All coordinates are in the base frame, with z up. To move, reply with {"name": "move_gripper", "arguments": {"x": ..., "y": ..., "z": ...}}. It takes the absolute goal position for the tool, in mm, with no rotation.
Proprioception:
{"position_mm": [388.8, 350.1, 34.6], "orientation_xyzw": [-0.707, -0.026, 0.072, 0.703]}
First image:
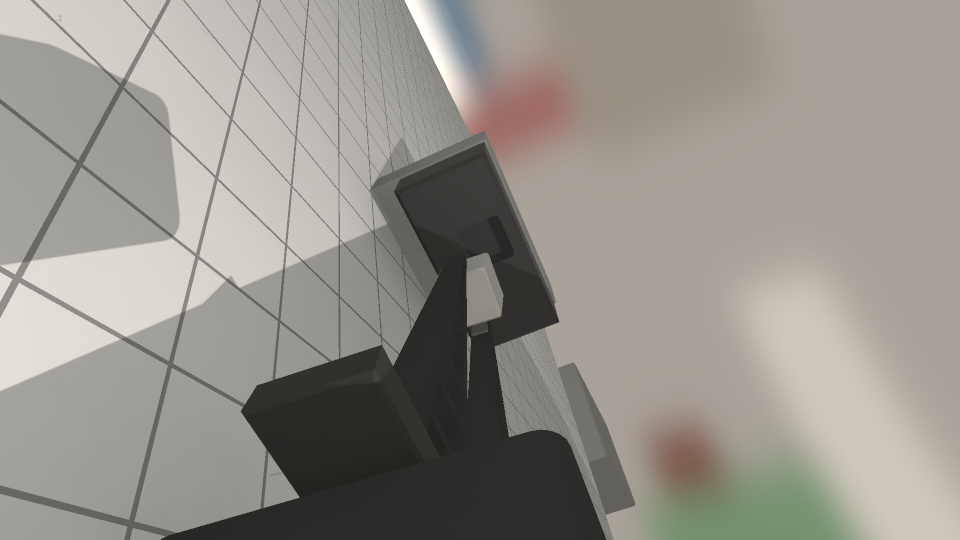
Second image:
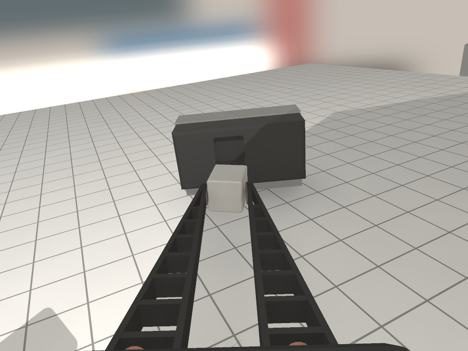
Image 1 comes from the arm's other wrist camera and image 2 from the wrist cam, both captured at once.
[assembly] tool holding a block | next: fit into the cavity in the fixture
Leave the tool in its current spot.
{"name": "move_gripper", "arguments": {"x": 388.8, "y": 350.1, "z": 34.6}}

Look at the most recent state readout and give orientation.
[-0.707, -0.026, 0.072, 0.703]
